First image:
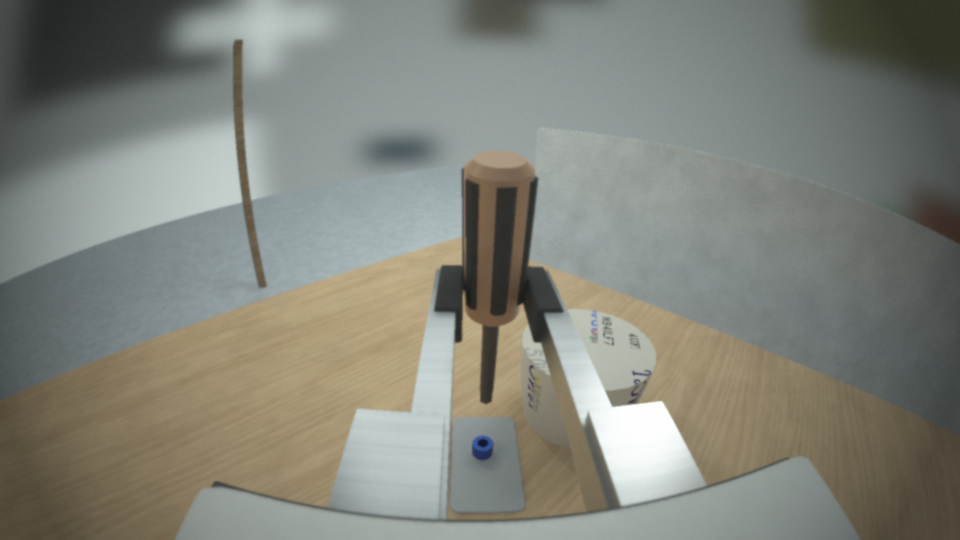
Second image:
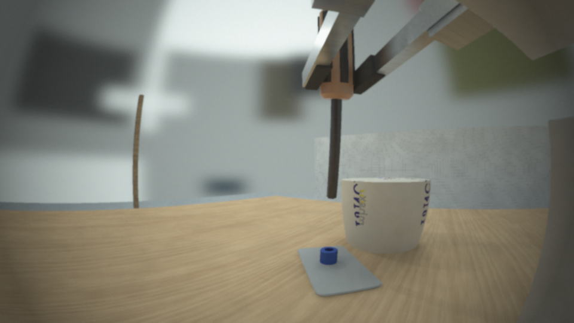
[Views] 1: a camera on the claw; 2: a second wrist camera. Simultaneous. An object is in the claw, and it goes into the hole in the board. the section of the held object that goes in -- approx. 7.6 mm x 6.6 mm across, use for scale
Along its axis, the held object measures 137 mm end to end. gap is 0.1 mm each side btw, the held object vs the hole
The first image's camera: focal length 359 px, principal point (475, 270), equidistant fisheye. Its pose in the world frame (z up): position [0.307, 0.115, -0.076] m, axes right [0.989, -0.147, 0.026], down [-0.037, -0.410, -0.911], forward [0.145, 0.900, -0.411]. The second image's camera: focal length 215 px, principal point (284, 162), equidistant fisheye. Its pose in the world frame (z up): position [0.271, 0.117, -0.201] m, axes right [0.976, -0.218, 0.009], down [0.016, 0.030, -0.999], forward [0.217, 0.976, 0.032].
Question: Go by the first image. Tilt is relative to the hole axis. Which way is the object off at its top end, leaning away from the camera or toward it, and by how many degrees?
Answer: Toward the camera, 13°

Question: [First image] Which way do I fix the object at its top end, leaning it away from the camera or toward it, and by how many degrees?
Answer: Away from the camera, 13°
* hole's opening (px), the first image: (482, 443)
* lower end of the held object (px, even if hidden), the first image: (485, 399)
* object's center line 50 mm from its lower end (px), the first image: (489, 342)
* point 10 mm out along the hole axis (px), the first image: (483, 433)
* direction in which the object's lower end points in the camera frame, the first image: [-0.01, 0.79, 0.61]
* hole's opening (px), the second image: (329, 249)
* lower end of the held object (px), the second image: (331, 197)
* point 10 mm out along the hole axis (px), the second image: (329, 237)
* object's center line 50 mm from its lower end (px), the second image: (335, 128)
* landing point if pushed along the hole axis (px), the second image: (329, 249)
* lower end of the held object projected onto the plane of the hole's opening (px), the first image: (483, 443)
